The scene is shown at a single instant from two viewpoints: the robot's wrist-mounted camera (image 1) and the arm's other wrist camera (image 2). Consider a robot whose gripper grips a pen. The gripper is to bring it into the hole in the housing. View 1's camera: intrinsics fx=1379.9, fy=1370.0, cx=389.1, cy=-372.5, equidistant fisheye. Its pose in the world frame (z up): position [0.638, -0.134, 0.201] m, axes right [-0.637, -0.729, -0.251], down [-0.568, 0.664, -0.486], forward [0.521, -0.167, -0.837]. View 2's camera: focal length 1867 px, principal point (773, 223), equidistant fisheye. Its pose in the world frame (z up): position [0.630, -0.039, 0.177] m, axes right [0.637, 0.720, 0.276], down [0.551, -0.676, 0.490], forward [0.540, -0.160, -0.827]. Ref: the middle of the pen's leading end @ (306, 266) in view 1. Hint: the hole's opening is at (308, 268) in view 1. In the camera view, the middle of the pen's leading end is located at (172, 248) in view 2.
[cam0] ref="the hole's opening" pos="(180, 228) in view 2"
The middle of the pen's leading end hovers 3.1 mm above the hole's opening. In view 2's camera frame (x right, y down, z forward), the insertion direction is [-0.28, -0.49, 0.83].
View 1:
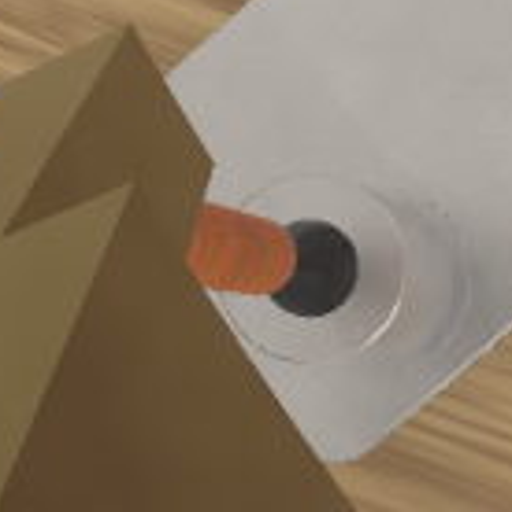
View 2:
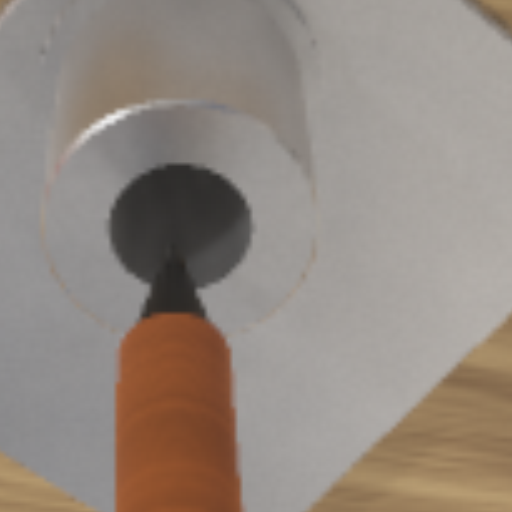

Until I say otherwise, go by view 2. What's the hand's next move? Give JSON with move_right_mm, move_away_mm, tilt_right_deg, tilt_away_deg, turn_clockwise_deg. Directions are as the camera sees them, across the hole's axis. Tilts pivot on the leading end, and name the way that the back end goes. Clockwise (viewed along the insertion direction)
{"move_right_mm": 0.7, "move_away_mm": -0.1, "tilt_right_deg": 0, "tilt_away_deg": 0, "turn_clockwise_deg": 0}
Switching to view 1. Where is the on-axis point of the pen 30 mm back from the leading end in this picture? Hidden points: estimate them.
(214, 247)
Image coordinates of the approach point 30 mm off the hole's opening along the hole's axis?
(219, 249)
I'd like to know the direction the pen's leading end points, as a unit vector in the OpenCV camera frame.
[0.25, 0.49, 0.84]
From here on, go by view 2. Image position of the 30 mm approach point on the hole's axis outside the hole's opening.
(184, 431)
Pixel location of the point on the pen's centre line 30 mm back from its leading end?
(176, 458)
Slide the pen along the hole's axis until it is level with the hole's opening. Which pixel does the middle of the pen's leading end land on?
(172, 230)
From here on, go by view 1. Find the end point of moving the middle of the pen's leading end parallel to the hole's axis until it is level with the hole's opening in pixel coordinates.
(314, 268)
